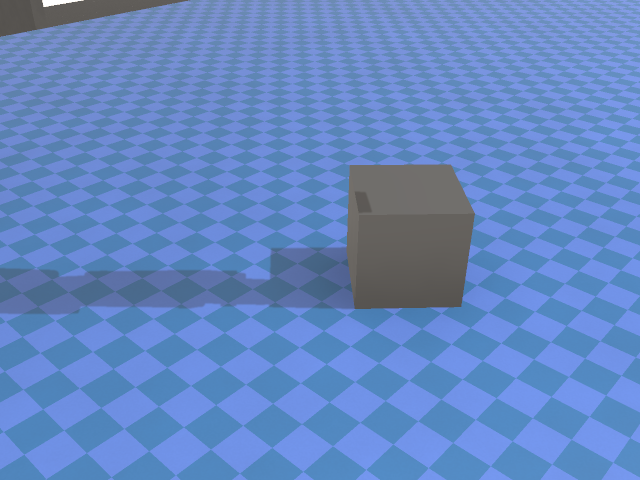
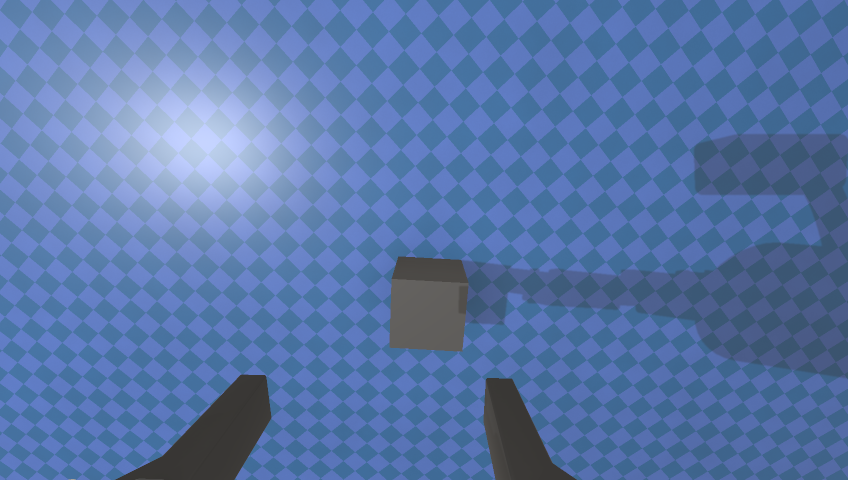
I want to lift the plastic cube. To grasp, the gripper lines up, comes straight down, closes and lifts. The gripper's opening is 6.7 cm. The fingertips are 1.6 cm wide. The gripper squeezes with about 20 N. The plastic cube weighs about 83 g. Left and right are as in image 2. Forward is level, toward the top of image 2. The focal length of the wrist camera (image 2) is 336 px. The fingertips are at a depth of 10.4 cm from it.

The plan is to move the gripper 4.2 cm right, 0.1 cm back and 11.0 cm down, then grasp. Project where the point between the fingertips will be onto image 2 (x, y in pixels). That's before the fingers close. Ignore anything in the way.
[469, 277]

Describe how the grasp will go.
A finger hits the plastic cube on the way in.
